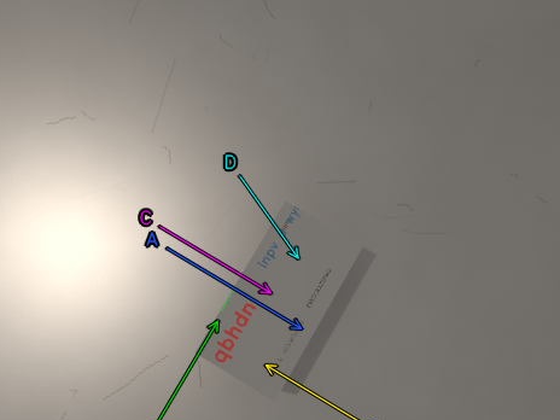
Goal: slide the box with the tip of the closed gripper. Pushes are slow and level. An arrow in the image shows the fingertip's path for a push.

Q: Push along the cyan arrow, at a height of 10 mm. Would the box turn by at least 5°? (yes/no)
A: yes
